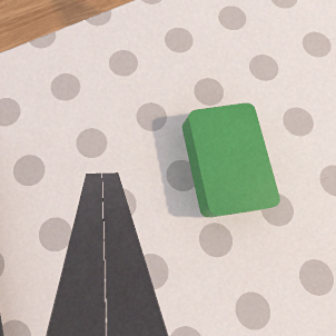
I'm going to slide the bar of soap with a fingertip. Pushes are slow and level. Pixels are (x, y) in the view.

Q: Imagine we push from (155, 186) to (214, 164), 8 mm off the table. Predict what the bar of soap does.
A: It slides along with almost no turn.

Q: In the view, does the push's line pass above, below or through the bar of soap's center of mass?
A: Through it

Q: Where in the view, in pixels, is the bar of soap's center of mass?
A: (227, 160)

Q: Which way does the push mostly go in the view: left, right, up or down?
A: right
